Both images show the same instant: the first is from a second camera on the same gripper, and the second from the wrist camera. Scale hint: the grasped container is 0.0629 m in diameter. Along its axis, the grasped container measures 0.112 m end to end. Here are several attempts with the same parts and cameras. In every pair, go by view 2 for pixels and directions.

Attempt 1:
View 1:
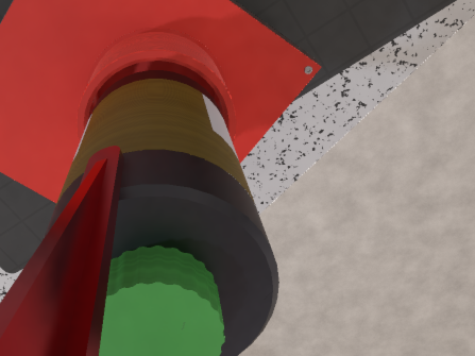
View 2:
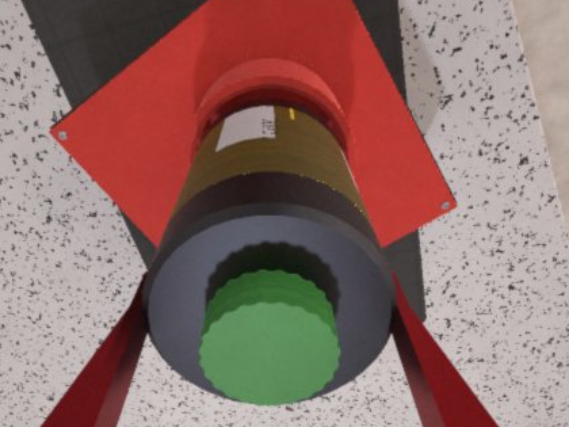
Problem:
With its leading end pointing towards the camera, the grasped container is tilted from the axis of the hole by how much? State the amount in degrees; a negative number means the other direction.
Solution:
0
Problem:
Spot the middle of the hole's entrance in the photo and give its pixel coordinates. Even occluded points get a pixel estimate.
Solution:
[269, 166]
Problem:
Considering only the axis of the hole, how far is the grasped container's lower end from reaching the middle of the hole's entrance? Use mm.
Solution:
6.6 mm

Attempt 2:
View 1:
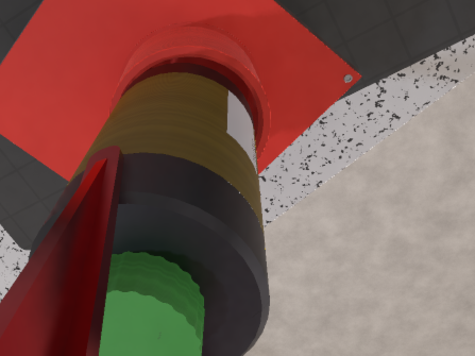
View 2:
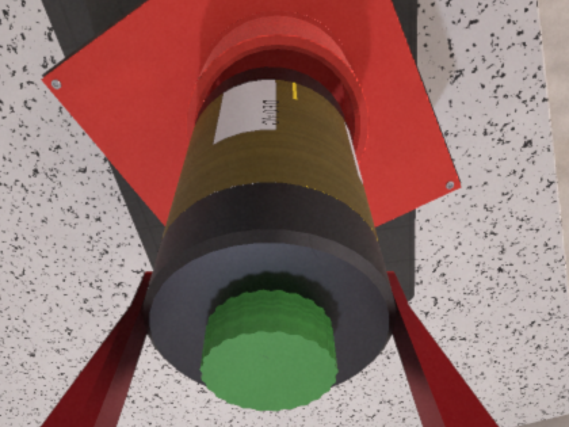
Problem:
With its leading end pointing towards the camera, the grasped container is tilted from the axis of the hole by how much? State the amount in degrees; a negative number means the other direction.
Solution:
5
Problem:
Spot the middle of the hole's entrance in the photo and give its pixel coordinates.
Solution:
[277, 134]
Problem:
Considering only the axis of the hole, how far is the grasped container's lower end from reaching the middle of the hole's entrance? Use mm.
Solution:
6.4 mm
